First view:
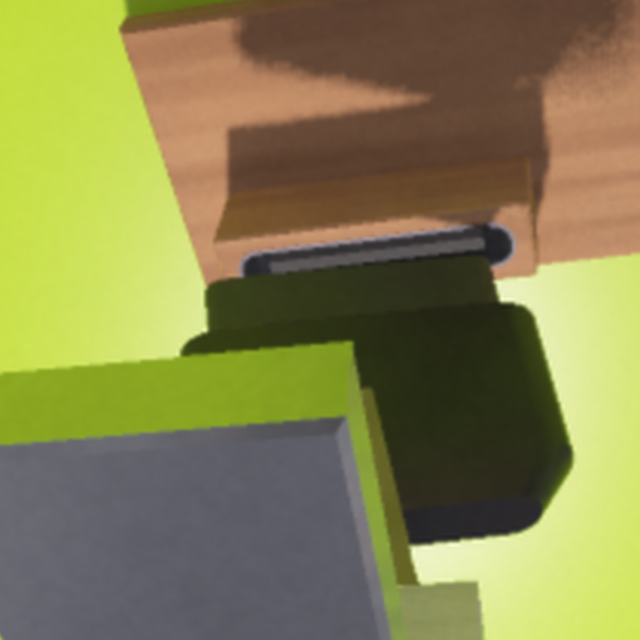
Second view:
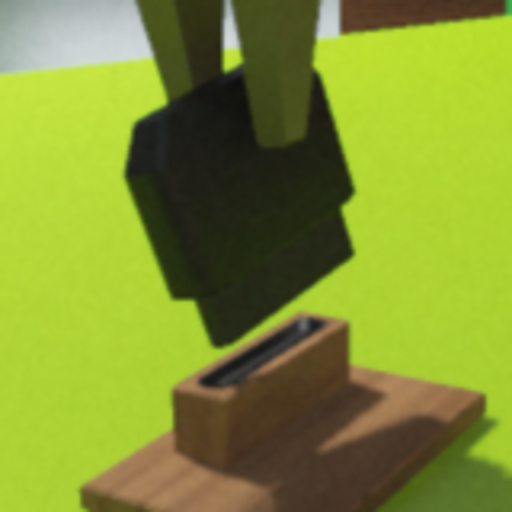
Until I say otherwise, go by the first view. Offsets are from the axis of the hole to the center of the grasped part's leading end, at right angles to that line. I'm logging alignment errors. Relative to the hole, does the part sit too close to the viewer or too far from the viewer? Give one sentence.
It sits too close to the viewer.
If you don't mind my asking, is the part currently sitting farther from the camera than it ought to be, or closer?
closer
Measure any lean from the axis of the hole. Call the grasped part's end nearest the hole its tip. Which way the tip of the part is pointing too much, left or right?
It points too much to the left.
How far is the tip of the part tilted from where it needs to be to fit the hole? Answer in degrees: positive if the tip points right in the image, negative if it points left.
-14°
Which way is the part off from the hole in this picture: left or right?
left
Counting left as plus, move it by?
-3 mm
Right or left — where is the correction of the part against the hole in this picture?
Right
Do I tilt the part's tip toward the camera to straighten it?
No.
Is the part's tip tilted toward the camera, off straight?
Yes.
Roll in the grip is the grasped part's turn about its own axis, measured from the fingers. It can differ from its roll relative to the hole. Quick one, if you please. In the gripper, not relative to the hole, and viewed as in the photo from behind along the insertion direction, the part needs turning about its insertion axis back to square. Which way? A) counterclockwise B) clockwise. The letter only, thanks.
A
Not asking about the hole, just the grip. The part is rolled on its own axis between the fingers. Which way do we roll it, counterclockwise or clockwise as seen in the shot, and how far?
Counterclockwise, 6°
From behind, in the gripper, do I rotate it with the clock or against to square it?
against
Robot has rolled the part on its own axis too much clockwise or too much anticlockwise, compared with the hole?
clockwise
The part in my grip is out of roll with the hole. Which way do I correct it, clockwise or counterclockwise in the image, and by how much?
Counterclockwise, by 11°.
